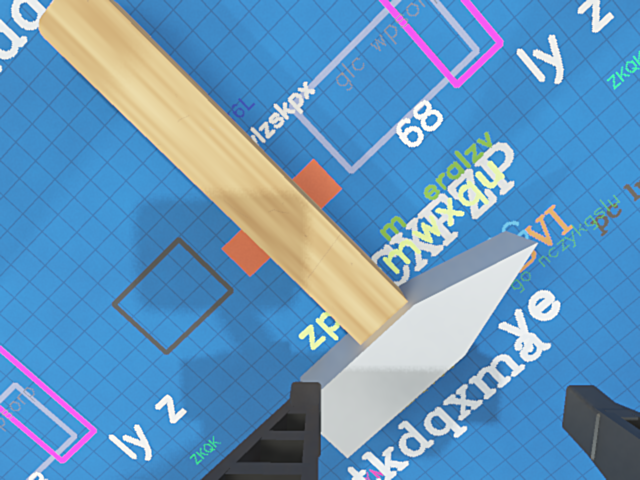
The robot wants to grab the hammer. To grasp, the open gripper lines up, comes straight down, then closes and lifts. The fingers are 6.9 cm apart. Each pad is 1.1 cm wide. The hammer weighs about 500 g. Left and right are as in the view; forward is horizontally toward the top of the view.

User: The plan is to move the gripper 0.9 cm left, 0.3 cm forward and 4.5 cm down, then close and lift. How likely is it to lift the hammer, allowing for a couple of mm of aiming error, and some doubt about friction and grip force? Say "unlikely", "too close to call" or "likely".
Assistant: too close to call

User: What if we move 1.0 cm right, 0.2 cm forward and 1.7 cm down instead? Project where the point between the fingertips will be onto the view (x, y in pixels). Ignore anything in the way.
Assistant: (459, 370)

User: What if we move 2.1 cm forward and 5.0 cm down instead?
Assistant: (409, 284)

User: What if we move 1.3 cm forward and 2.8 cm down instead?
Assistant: (421, 327)
